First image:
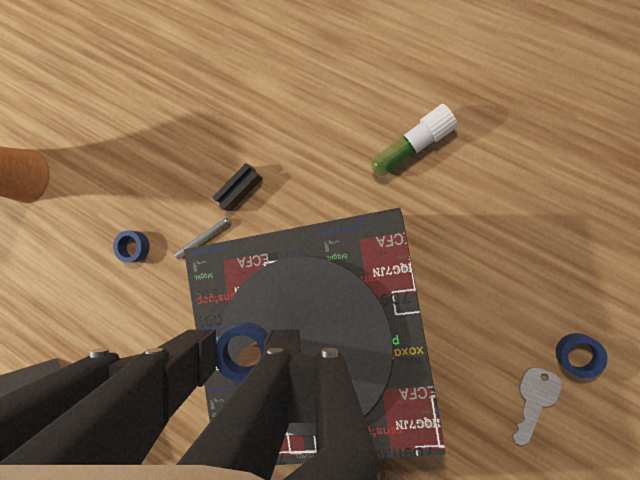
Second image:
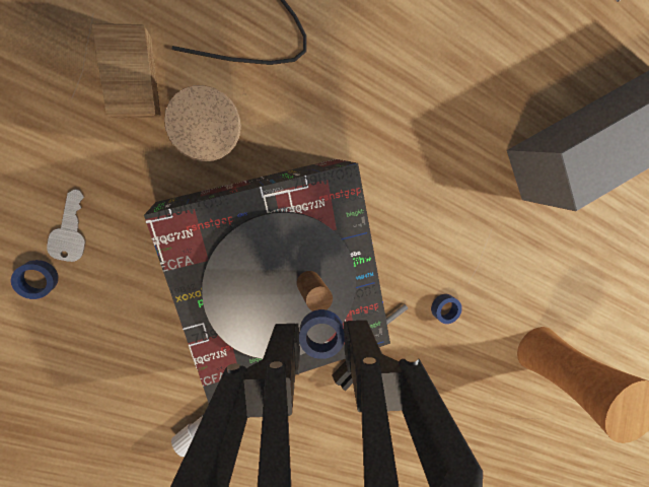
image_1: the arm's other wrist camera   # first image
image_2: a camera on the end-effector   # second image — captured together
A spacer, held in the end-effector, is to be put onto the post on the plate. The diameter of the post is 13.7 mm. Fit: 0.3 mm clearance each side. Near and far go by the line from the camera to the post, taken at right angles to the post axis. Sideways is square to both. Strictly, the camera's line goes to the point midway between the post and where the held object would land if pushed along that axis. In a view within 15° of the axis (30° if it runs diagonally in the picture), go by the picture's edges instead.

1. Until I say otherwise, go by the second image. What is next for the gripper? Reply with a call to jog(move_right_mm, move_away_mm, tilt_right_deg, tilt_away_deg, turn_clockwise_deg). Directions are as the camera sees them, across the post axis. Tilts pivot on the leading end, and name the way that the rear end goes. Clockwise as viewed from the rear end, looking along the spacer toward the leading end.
jog(6.5, -7.2, 11, 7, 0)
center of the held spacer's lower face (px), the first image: (246, 348)
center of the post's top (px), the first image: (252, 362)
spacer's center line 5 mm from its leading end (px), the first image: (243, 351)
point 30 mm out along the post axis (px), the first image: (220, 385)
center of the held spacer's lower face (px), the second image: (321, 329)
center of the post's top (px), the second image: (319, 299)
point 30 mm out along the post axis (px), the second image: (335, 325)
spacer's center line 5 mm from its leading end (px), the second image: (321, 334)
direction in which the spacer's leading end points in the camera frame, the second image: [-0.02, -0.24, 0.97]
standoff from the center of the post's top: 14 mm
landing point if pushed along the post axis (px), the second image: (315, 317)
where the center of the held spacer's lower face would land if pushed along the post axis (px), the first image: (258, 340)
